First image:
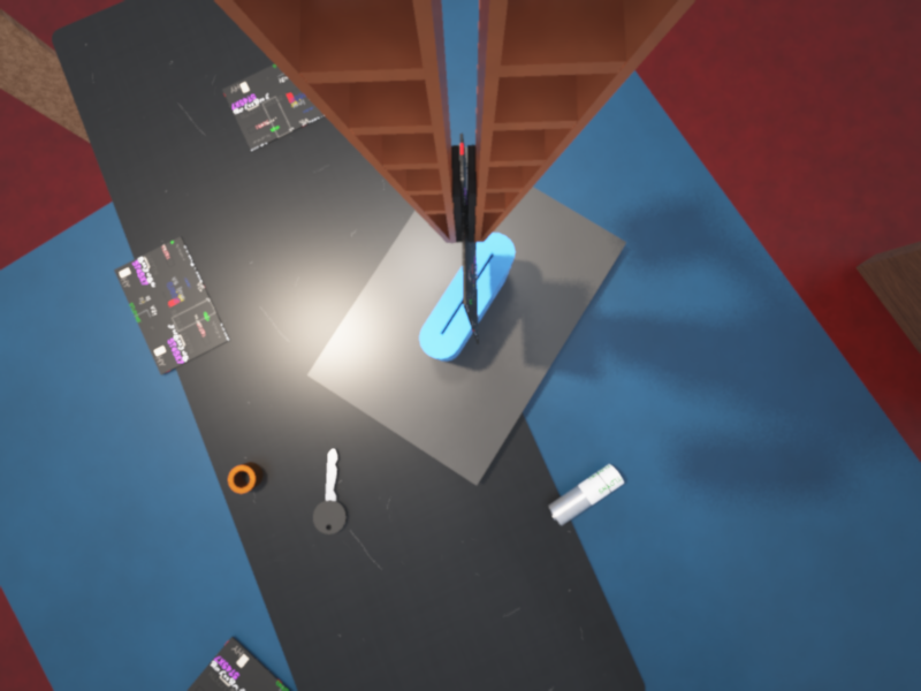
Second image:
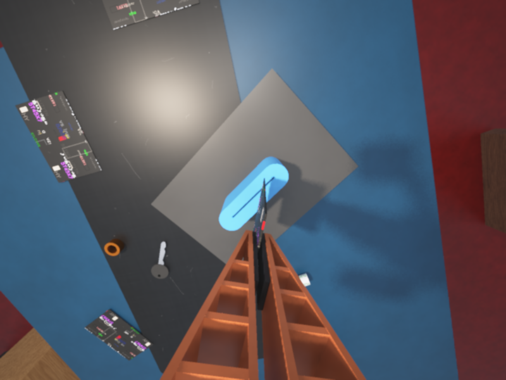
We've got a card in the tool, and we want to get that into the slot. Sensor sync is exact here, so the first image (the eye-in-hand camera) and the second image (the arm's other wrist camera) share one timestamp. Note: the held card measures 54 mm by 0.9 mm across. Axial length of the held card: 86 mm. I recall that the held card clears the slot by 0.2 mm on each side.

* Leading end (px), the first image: [476, 292]
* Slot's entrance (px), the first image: [467, 293]
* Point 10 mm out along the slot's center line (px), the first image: [467, 289]
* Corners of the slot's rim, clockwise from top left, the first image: [491, 254], [493, 255], [443, 333], [441, 331]
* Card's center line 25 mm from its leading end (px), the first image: [474, 278]
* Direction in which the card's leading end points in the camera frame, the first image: [0.09, 0.13, 0.99]
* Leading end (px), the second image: [257, 209]
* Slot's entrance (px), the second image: [253, 197]
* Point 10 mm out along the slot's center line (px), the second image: [253, 201]
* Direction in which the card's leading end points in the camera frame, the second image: [0.05, -0.23, 0.97]
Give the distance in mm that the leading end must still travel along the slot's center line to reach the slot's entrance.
Unclear from this far: about 0 to 20 mm. A closer look would settle it.
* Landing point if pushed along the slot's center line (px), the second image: [257, 202]
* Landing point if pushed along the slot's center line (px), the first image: [476, 299]
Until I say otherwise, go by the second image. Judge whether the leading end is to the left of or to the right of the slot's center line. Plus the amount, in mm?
Right, 3.7 mm
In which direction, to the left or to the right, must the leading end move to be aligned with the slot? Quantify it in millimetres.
Left, 3.7 mm
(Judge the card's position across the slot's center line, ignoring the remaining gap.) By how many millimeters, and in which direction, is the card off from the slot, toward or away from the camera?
4.3 mm away from the camera
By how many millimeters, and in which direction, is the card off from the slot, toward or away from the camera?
4.3 mm away from the camera
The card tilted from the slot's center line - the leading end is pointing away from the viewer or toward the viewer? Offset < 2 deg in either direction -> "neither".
Away
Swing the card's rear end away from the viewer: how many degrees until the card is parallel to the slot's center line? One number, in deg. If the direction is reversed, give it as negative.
4
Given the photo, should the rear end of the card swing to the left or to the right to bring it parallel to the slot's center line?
Right
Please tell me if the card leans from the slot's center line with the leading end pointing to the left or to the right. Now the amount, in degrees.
Right, 3 deg
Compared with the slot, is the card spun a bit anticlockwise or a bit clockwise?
anticlockwise
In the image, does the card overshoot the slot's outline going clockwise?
No.
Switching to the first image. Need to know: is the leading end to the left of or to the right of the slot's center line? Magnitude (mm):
Right, 4.7 mm
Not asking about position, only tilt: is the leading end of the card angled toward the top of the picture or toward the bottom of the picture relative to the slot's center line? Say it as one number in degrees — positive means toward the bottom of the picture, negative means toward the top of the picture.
3
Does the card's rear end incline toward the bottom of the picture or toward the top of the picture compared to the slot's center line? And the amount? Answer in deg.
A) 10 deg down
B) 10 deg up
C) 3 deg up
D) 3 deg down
C
